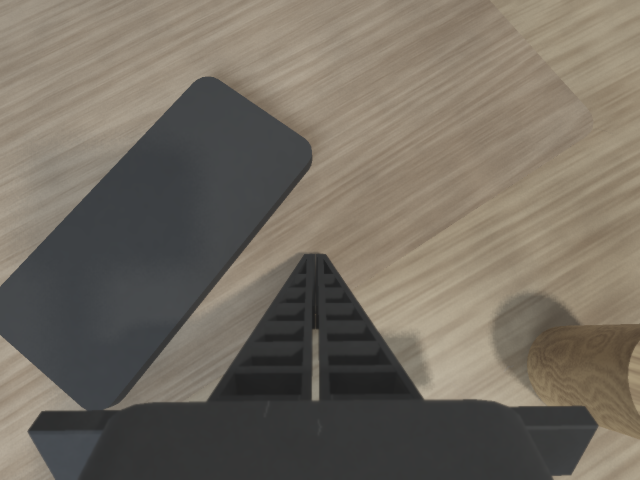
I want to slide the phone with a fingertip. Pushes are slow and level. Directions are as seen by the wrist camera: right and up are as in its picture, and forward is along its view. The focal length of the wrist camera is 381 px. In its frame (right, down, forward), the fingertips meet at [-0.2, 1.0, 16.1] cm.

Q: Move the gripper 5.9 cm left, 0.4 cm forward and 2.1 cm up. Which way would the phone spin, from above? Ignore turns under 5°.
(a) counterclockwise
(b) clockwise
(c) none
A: a

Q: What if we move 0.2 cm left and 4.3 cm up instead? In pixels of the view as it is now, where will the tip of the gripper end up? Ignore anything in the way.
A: [309, 163]

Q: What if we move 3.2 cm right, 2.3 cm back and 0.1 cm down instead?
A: [402, 270]
